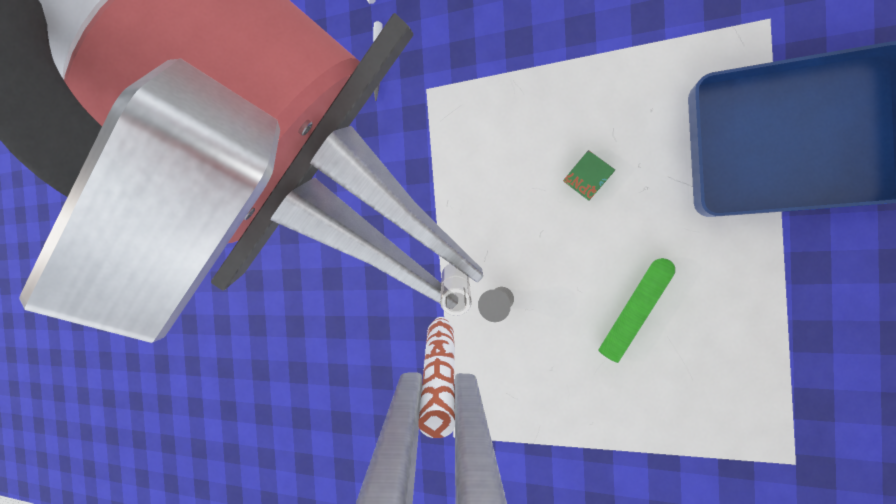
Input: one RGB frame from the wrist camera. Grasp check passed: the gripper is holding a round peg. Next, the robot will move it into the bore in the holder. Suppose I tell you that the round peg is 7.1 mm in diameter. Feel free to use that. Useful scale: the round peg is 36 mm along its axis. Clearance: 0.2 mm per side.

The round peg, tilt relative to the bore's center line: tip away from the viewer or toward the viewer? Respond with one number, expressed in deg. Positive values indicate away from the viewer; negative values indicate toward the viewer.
0.0
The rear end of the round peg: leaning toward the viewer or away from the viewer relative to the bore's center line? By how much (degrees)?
0.0°
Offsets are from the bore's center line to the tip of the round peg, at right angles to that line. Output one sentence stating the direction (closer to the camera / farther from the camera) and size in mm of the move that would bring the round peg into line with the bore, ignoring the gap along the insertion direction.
Move it 9.9 mm farther from the camera.
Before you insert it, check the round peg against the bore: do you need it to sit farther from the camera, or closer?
Farther
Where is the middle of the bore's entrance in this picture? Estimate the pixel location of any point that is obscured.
(455, 302)
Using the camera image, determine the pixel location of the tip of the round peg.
(441, 323)
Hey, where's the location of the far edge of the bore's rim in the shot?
(455, 311)
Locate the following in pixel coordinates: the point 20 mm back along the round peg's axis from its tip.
(439, 370)
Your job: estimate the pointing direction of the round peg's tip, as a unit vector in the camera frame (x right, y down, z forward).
[0.01, -0.37, 0.93]
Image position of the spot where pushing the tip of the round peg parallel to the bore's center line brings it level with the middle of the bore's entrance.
(443, 277)
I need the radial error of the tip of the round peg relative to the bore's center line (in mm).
10.9
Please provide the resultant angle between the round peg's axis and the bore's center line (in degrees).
0.1
